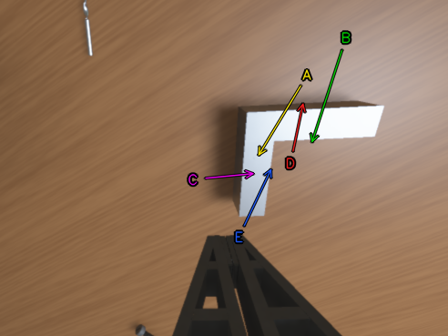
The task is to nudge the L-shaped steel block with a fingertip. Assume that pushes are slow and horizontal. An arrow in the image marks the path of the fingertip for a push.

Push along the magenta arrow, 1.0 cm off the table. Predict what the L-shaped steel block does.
It slides, and turns counterclockwise by about 15° (seen from above).

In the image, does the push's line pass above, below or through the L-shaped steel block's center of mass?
Below it

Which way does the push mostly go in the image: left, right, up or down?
right
